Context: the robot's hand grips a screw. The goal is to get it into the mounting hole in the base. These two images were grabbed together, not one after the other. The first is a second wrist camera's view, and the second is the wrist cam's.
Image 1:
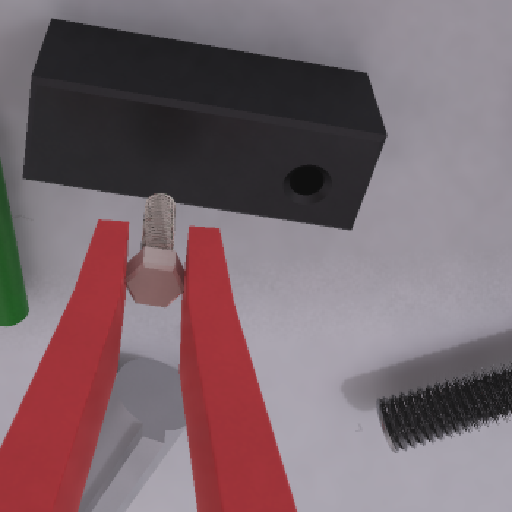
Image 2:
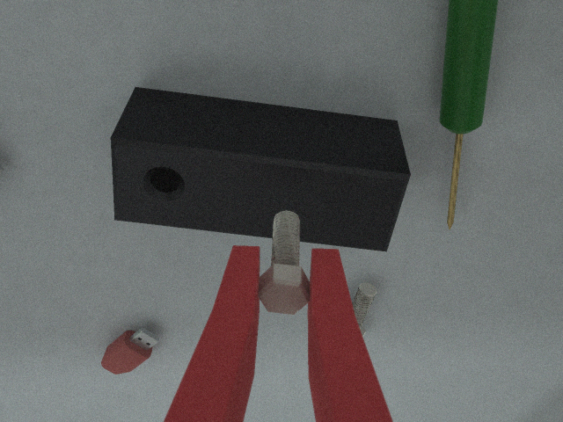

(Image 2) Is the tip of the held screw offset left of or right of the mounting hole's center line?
Right
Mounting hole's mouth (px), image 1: (307, 185)
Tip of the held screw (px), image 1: (160, 204)
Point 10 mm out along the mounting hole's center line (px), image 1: (312, 214)
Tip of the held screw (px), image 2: (286, 220)
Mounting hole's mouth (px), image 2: (164, 184)
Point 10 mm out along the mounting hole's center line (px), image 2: (156, 209)
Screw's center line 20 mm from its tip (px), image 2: (284, 283)
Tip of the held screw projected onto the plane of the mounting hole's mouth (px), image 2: (287, 190)
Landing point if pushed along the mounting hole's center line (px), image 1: (162, 171)
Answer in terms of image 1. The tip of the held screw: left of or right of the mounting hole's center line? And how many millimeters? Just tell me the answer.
Left, 29.3 mm
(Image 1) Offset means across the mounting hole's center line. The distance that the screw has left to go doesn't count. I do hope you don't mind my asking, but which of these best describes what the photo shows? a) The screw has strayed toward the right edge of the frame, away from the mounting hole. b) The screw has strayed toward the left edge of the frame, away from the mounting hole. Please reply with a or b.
b
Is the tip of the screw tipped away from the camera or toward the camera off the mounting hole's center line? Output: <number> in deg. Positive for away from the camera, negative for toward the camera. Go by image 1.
1
